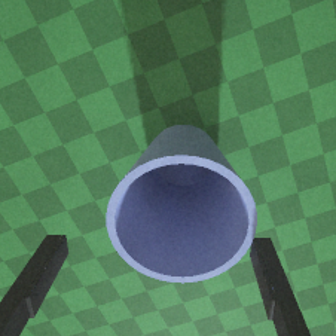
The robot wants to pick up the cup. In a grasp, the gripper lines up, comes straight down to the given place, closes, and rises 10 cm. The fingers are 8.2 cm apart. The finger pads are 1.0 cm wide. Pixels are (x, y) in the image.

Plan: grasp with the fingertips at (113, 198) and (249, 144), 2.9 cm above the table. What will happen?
It's held firmly, and lifts cleanly.
